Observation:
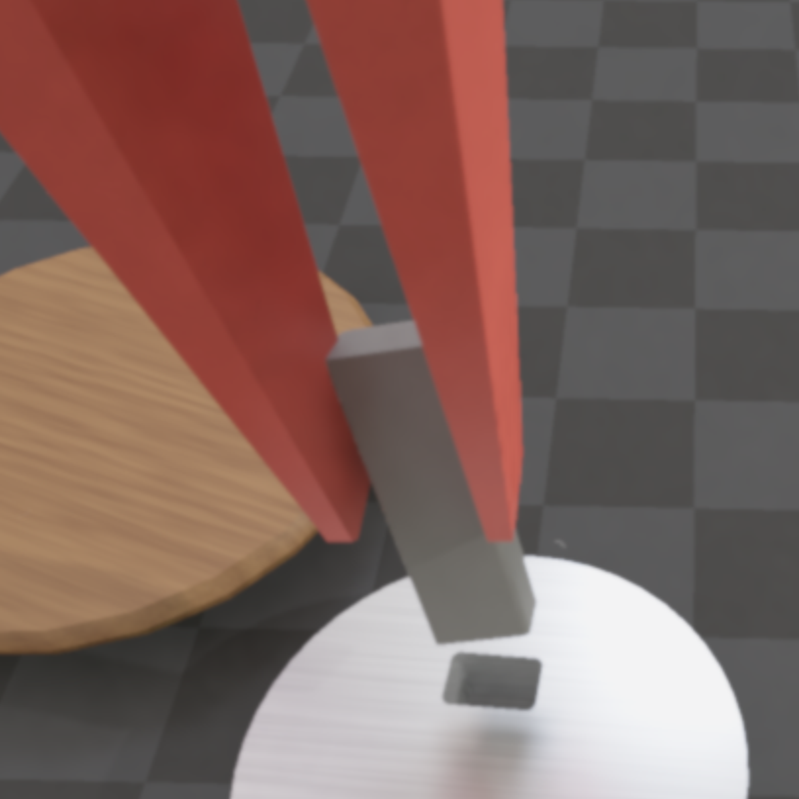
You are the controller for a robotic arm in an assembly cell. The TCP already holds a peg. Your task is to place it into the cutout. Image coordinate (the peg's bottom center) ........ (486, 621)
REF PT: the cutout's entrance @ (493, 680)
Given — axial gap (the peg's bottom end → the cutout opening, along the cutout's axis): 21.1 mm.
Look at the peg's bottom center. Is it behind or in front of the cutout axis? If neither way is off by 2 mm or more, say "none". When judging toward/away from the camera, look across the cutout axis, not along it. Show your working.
Bottom at (486, 621), cutout at (493, 680)
Gap along the axis ≈ 21.1 mm
Pushed straight in, it lands at (504, 681)
Its miss has a component of 3.8 px toward the viewer
Scale that way ≈ 4.54 px/mm
Offset = 3.8 / 4.54 = 0.8 mm
Answer: none

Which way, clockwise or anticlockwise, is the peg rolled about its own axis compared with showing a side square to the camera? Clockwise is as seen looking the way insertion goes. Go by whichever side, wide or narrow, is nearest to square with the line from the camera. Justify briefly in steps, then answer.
Across its bottom, its midline runs from (440, 626) to (534, 616)
Square to the camera, that would run from (439, 637) to (533, 605)
So it's rolled about 21° clockwise
Answer: clockwise

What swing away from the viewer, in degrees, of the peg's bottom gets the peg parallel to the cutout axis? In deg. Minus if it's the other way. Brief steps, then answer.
Bottom at (486, 621)
50 mm back along its center line: (391, 346)
If it were straight, that would be at (426, 411)
The difference has a component of 90.0 px away from the viewer
At about 5.17 px/mm, that's 90.0 / 5.17 = 17.4 mm
Its back end leans asin(17.4 / 50) = 20° that way, so its bottom points toward the viewer
Answer: 20

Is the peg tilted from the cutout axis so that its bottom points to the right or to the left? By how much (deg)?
right, 2°

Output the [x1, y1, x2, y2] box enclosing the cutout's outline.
[439, 650, 544, 711]

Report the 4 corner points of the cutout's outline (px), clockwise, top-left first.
(452, 650), (544, 657), (534, 711), (439, 704)

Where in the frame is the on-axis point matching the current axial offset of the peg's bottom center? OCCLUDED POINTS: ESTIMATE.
(474, 621)
